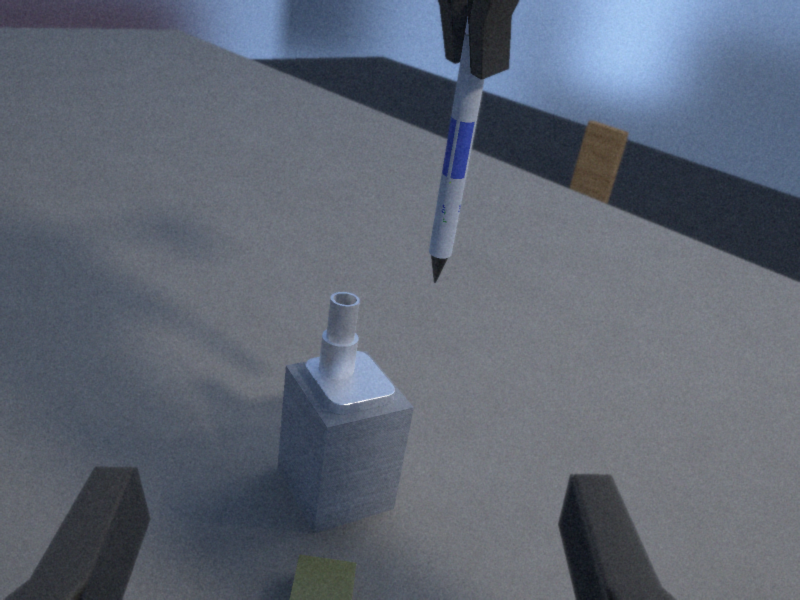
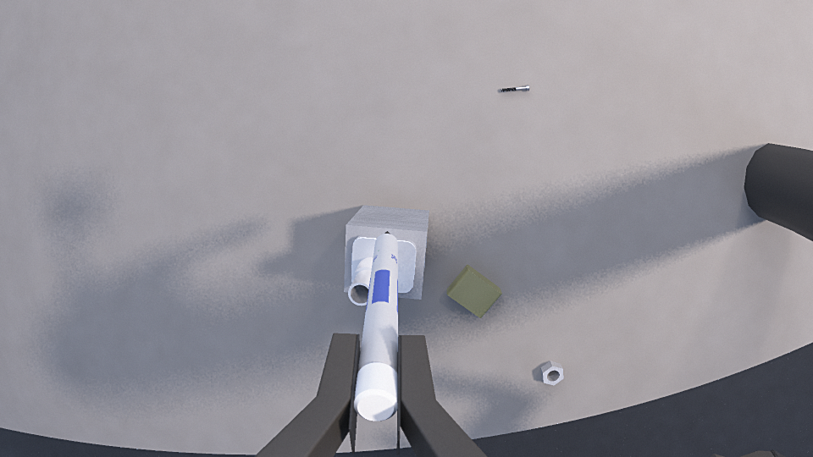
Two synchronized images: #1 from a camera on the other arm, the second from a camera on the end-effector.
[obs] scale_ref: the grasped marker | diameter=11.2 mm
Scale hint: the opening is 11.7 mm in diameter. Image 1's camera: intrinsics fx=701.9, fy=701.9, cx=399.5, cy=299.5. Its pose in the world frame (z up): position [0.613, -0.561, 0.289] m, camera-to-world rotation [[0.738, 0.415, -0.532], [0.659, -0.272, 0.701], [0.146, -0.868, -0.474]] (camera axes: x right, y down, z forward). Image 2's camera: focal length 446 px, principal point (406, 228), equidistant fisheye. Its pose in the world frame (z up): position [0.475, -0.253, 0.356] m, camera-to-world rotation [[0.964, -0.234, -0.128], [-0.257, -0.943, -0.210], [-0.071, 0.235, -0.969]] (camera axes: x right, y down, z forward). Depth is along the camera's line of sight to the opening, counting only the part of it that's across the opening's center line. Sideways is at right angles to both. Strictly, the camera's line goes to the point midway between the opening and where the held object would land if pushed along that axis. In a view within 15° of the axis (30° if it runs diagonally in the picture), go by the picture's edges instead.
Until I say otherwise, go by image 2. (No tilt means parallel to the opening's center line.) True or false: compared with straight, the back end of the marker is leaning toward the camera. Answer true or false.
false

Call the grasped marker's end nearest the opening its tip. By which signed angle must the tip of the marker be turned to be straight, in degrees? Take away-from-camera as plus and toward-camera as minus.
+3°

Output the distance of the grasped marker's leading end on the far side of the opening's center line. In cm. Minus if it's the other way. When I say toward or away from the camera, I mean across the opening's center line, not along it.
-4.40

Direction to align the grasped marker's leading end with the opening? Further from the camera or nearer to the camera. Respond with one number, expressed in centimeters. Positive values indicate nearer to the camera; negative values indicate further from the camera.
-4.40

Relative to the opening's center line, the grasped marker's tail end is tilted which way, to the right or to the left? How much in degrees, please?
7° right

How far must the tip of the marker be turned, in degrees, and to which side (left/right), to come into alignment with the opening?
7 degrees, right
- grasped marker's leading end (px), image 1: (434, 282)
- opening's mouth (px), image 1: (345, 299)
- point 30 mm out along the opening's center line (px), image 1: (352, 244)
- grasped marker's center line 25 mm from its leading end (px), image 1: (442, 239)
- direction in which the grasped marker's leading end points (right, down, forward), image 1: [-0.12, 0.81, 0.58]
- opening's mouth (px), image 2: (360, 294)
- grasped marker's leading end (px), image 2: (387, 232)
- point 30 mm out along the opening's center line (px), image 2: (350, 315)
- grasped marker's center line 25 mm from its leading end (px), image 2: (386, 249)
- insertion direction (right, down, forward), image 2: [0.07, -0.24, 0.97]
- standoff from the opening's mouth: 1.19 cm
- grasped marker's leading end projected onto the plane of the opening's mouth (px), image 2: (389, 226)
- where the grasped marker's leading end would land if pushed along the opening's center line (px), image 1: (430, 302)
